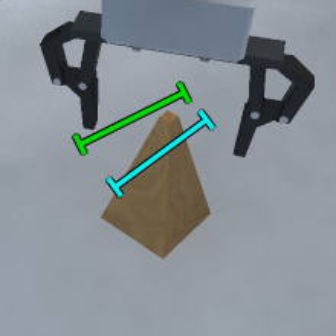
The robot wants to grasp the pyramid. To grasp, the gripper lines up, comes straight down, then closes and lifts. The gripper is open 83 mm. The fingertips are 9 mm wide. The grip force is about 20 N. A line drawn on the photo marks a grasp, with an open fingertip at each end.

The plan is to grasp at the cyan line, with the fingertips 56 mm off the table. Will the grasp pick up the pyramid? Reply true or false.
true
